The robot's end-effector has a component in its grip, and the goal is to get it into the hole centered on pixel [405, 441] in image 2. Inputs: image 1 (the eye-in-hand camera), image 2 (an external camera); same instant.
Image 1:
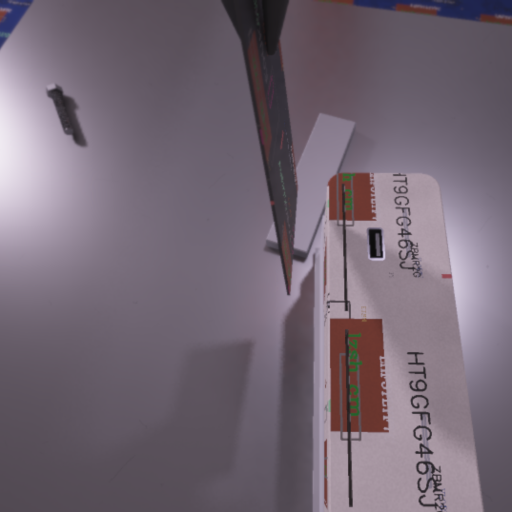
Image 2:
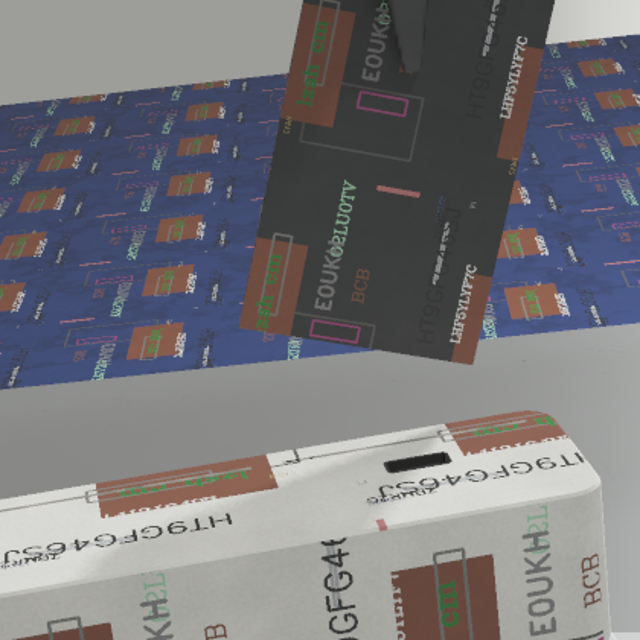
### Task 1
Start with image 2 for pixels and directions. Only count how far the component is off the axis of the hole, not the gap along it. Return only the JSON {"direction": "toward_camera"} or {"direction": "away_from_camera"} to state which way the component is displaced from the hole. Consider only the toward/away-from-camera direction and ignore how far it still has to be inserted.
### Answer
{"direction": "away_from_camera"}
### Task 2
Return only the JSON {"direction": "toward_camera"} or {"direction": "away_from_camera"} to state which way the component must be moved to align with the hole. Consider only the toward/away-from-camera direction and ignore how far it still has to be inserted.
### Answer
{"direction": "toward_camera"}
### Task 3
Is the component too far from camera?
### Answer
Yes
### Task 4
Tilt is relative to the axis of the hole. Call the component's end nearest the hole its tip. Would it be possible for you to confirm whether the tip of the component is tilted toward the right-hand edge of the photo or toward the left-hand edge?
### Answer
It is tilted toward the left-hand edge.
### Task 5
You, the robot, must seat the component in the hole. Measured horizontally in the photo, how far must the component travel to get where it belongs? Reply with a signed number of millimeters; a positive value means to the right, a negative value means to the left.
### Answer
+8 mm
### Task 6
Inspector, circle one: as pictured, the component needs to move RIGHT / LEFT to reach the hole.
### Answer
Right
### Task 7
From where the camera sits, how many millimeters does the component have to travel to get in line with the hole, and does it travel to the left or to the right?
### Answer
8 mm, to the right
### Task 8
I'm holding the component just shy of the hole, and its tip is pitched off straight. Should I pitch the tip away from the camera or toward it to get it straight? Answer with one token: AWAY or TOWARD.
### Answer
AWAY
